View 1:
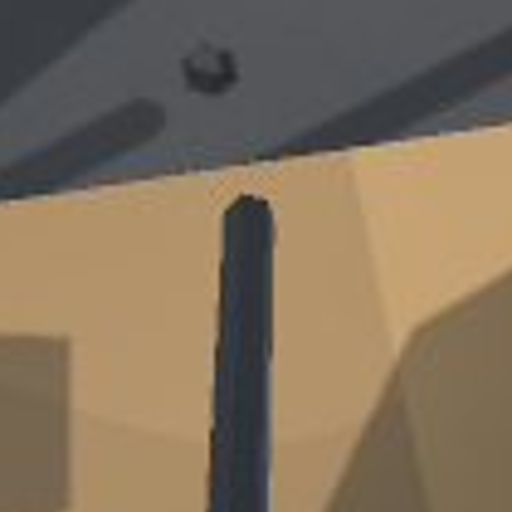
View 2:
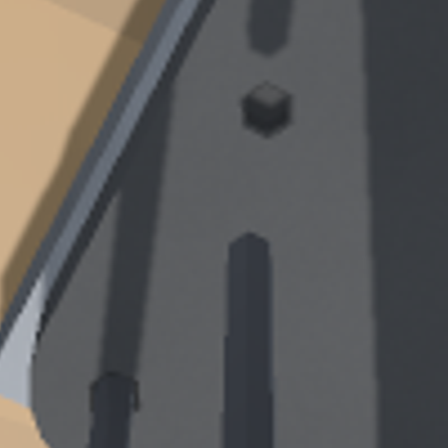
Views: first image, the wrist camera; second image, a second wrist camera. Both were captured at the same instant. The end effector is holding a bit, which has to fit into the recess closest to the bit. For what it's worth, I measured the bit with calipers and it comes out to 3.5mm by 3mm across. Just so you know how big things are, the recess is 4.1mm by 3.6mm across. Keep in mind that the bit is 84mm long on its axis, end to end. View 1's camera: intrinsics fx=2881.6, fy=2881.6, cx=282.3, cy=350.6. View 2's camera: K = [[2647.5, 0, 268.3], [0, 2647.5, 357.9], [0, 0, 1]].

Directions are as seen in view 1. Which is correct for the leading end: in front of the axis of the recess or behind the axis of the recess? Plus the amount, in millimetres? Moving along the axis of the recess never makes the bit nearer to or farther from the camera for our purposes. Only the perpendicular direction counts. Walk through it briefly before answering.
View 1: leading end at (249, 215), recess at (209, 72)
View 2: leading end at (250, 253), recess at (267, 110)
Let g be the gap along the axis, d the offset away from view 1's camera, and s the offset to the right in view 1
s ≈ 3.9 mm
In view 1 it looks 9.0 mm out along the axis: 0.4 g + 0.92 d - 0.02 s = 9.0
In view 2 it looks 10.2 mm out along the axis: 0.25 g - 0.71 d + 0.65 s = 10.2
Solving: g = 26.3 mm, d = -1.5 mm
So: in front, 1.5 mm

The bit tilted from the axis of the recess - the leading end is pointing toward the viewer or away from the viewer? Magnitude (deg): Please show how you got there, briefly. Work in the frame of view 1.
If it were straight, the bit would be seen about 26° from end-on
It's seen about 26° from end-on
Its back end leans 26 - 26 = 0°
So: 0°
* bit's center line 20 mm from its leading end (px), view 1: (243, 360)
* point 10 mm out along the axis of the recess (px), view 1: (201, 127)
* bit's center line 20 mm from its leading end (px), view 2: (249, 350)
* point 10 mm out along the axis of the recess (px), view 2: (269, 142)
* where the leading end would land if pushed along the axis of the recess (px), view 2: (247, 156)
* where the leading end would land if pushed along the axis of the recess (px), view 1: (263, 59)

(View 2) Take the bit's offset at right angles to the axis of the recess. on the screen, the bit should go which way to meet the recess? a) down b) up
b

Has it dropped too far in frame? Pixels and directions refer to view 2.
Yes
